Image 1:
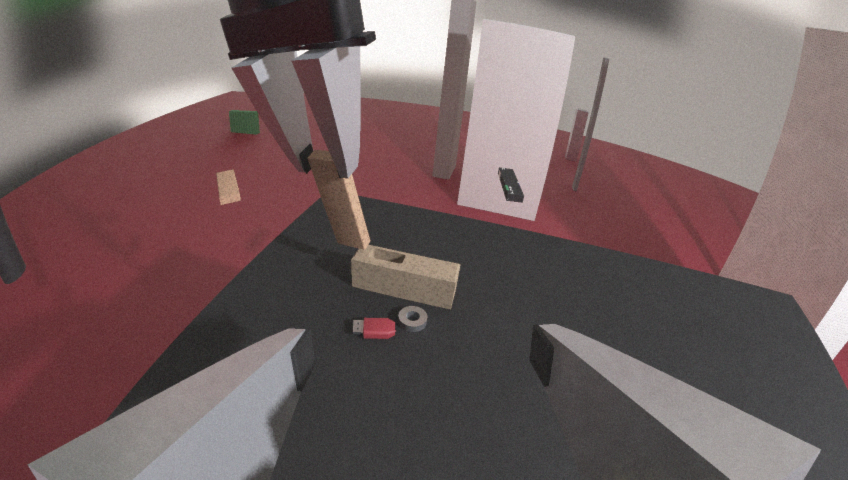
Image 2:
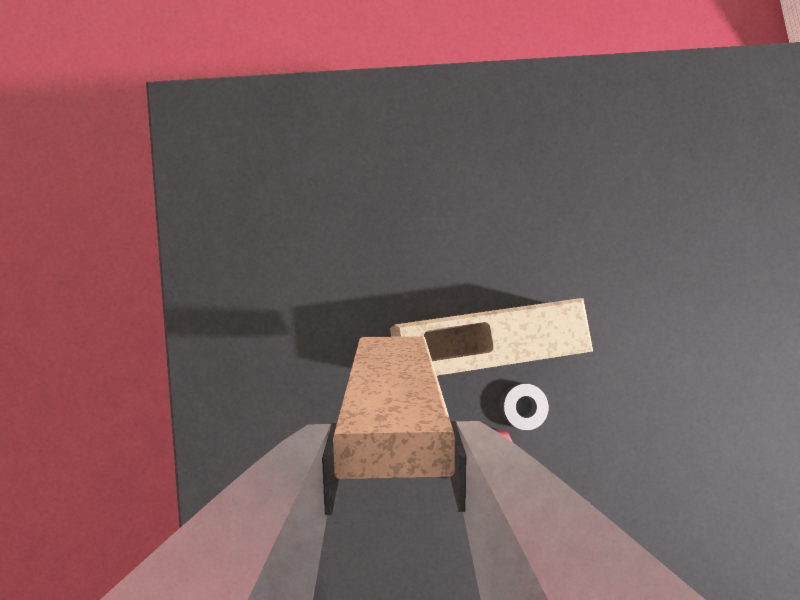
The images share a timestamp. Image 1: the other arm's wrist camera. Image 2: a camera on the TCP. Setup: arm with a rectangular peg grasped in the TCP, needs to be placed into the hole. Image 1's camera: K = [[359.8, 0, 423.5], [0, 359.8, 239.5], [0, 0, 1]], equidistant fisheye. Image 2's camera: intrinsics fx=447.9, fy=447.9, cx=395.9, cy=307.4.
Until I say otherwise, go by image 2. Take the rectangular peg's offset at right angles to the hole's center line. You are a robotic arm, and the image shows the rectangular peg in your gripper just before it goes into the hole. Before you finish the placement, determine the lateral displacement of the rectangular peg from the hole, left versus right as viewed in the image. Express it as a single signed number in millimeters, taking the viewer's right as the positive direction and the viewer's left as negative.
-33 mm

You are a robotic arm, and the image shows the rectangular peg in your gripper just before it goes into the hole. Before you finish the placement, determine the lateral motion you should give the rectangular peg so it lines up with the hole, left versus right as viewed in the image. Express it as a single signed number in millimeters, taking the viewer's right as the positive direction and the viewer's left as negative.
+33 mm

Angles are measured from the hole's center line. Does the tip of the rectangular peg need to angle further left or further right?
Further left

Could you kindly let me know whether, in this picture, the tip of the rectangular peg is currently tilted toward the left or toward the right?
The tip is tilted toward the right.

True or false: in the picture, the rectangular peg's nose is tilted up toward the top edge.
True

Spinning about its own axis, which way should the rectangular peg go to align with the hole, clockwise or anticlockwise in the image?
It should go anticlockwise.

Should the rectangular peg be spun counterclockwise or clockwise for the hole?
Counterclockwise

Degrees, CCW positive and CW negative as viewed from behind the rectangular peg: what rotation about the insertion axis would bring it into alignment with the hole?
6.8°

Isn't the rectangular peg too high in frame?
No

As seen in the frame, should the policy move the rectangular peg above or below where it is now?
Above
